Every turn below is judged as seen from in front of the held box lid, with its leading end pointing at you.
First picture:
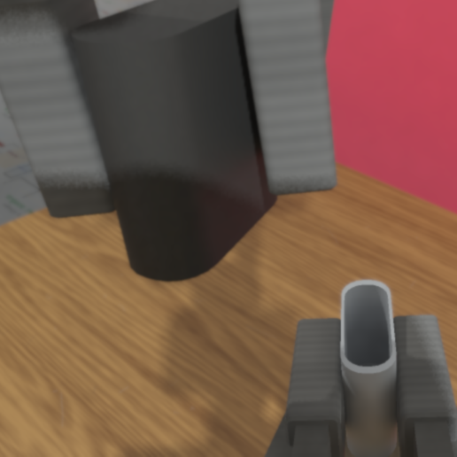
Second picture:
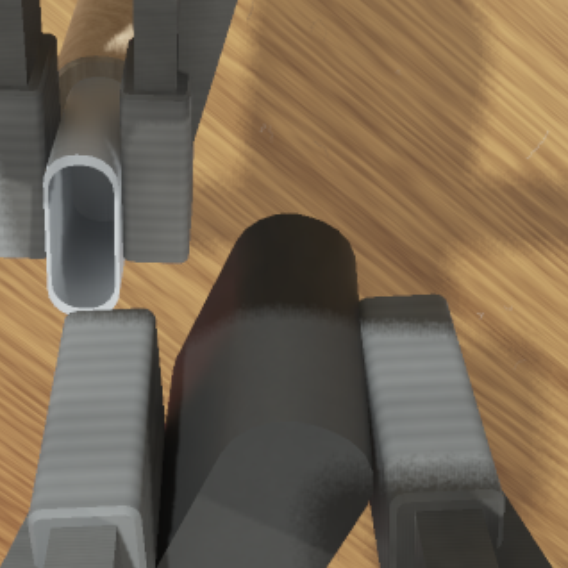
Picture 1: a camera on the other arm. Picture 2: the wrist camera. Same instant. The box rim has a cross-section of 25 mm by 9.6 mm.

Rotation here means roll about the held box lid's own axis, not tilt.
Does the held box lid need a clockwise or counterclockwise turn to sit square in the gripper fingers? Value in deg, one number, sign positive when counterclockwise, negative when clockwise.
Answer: -25.8
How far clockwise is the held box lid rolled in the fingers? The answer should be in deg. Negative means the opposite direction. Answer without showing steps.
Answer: -25.8
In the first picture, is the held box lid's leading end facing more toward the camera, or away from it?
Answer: Away
